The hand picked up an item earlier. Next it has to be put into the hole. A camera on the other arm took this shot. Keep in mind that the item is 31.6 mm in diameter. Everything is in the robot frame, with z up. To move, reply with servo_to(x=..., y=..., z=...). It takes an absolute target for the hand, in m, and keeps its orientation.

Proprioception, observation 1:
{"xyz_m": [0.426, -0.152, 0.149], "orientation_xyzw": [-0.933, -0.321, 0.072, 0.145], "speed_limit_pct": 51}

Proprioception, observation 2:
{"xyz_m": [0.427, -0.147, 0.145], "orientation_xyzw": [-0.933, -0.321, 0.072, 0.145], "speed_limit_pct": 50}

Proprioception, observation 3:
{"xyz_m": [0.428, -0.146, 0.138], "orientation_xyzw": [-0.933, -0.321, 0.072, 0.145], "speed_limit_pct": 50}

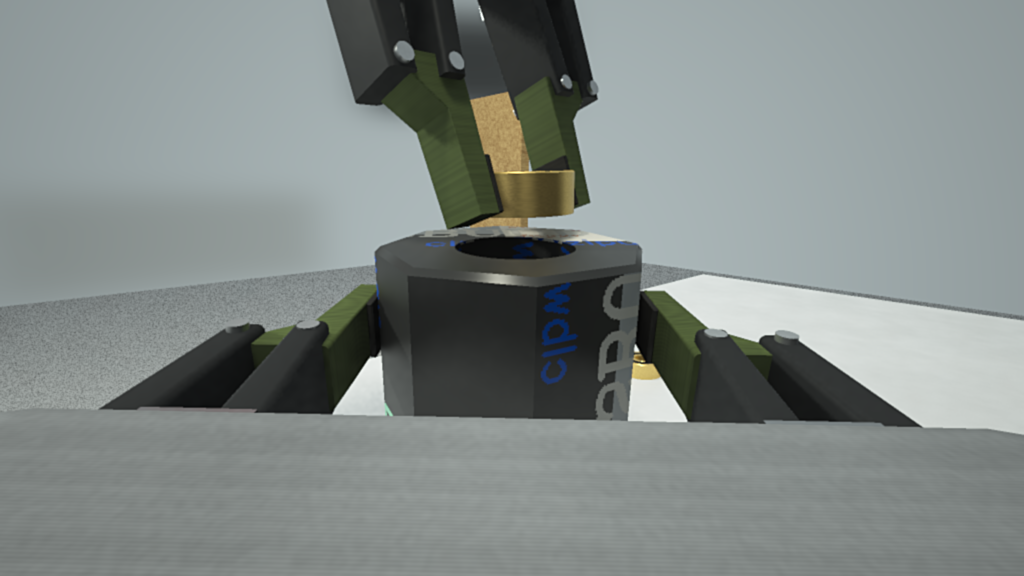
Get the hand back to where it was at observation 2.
servo_to(x=0.427, y=-0.147, z=0.145)
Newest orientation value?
[-0.933, -0.321, 0.072, 0.145]
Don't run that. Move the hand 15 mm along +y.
servo_to(x=0.428, y=-0.131, z=0.138)
